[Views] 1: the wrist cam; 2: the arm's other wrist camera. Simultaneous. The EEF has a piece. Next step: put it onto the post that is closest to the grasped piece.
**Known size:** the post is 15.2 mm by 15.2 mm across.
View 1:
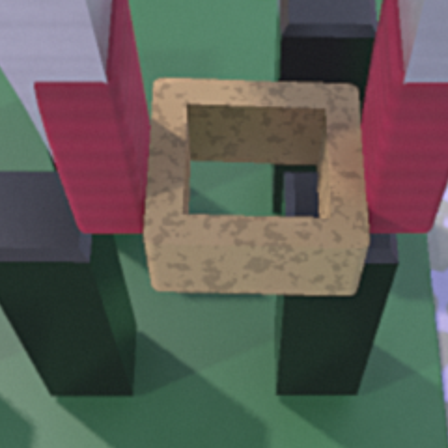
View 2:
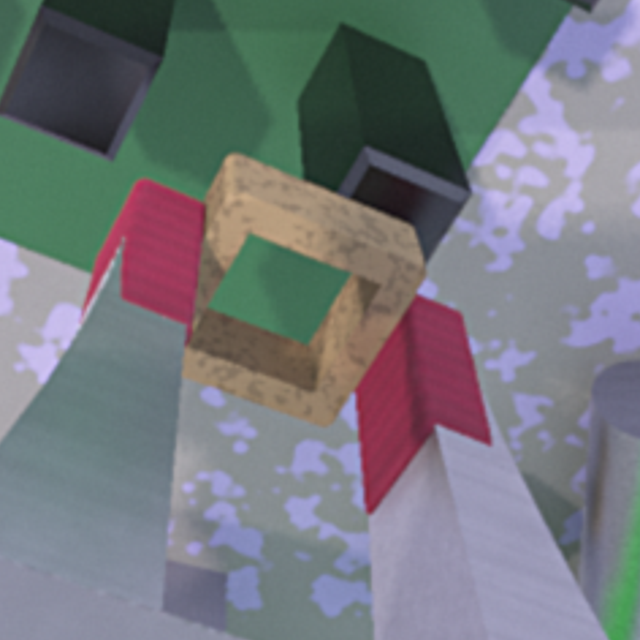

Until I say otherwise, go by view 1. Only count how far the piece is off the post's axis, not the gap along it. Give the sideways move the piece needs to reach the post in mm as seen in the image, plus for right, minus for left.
+11 mm
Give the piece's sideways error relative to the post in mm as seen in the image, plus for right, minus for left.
-11 mm
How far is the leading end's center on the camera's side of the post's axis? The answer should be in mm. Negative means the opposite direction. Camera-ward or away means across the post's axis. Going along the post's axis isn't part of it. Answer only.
+9
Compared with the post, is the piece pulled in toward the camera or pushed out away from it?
Pulled in
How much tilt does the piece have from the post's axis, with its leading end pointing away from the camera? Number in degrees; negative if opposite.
-2
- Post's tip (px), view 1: (341, 210)
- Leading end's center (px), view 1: (254, 213)
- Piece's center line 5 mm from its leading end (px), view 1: (255, 182)
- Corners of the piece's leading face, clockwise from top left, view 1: (160, 136), (346, 142), (356, 297), (151, 292)
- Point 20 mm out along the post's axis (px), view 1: (363, 86)
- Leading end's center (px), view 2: (278, 270)
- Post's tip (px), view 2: (390, 223)
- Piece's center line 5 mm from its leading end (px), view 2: (281, 296)
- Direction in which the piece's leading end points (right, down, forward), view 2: [-0.06, -0.39, 0.92]
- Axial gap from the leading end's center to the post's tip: 8 mm
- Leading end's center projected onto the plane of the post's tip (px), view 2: (277, 232)
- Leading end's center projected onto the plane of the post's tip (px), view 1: (253, 254)
